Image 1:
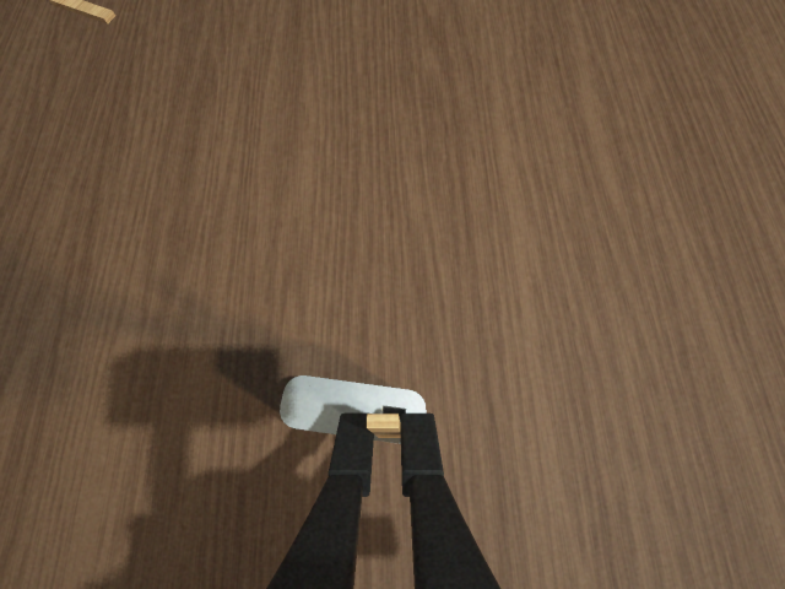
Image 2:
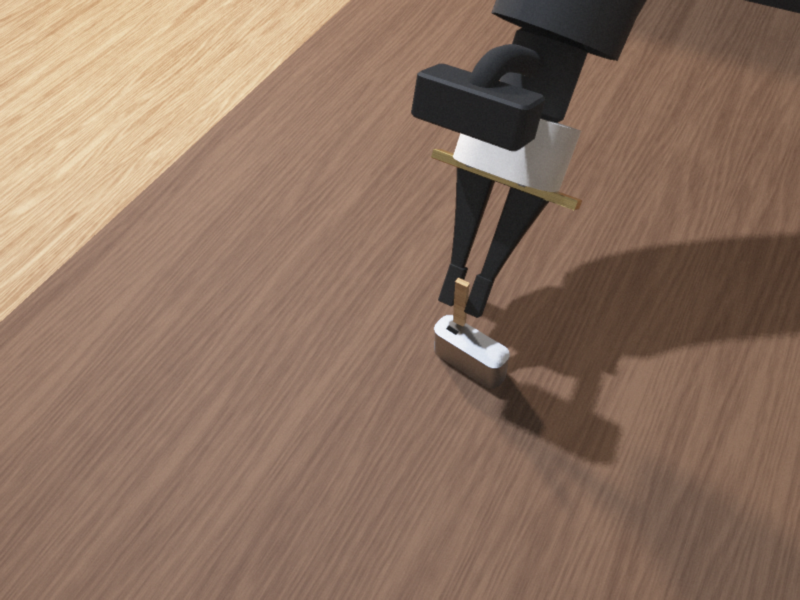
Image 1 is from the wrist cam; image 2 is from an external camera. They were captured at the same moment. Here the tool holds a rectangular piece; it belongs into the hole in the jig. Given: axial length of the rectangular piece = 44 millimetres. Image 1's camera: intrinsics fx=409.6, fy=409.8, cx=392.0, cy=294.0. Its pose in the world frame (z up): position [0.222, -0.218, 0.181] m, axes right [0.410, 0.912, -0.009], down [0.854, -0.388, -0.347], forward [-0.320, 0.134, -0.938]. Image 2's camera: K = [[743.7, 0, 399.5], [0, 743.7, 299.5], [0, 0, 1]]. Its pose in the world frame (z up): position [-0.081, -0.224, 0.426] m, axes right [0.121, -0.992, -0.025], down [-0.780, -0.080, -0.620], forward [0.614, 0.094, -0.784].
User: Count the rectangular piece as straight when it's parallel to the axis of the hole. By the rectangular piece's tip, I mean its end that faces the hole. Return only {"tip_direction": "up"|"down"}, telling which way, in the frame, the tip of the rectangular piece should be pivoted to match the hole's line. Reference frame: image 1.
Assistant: {"tip_direction": "up"}
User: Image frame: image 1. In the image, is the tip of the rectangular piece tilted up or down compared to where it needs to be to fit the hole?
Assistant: down
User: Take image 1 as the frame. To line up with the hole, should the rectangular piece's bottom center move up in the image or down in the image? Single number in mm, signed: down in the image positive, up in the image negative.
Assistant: -6.9
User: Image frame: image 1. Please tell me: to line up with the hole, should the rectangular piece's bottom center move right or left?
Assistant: Right
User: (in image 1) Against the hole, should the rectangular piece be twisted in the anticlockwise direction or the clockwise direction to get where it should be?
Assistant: clockwise
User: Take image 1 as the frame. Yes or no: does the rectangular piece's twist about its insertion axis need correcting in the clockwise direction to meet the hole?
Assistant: Yes
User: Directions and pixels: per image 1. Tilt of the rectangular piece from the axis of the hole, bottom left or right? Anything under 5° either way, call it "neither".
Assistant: neither
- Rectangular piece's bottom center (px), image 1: [389, 432]
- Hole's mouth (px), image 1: [393, 412]
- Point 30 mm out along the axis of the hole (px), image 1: [392, 405]
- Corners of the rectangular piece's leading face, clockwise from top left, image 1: [378, 427], [401, 427], [401, 437], [378, 437]
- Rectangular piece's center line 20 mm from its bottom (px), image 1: [387, 428]
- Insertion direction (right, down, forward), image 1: [0.01, 0.35, 0.94]
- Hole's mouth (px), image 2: [452, 330]
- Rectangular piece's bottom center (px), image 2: [459, 322]
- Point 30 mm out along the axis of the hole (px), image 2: [454, 302]
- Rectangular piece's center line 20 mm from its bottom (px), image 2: [460, 304]
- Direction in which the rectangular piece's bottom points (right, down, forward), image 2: [0.02, 0.58, 0.81]
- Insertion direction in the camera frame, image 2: [0.02, 0.62, 0.78]
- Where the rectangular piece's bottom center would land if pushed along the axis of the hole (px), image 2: [459, 323]
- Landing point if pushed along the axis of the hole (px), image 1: [390, 432]
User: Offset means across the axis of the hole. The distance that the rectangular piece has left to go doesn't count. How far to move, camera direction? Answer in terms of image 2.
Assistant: 5.7 mm toward the camera.
